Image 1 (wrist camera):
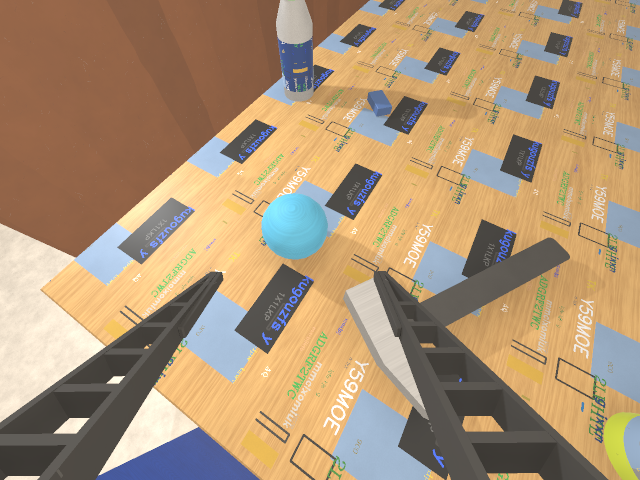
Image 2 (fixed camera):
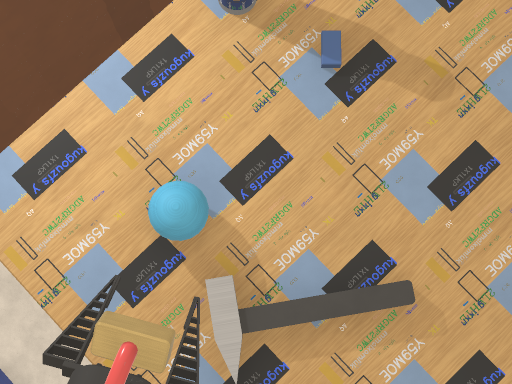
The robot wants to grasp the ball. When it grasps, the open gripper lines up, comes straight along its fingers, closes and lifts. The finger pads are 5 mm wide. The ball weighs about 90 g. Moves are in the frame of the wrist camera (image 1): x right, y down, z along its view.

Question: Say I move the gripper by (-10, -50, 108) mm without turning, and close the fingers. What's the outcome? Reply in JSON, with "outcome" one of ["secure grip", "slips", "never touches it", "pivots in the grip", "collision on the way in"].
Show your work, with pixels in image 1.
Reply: Open fingertips: (257, 203) and (336, 203)
Their height above the table: 64 mm
Way in: clear.
The fingers overlap it by 5 mm from their tips.
They meet a corner or a slope.
That's too steep for friction to hold.
Answer: {"outcome": "slips"}

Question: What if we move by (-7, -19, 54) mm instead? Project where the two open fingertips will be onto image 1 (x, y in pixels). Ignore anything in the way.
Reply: (243, 236) and (347, 236)

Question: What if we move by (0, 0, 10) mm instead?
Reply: (230, 272) and (369, 272)
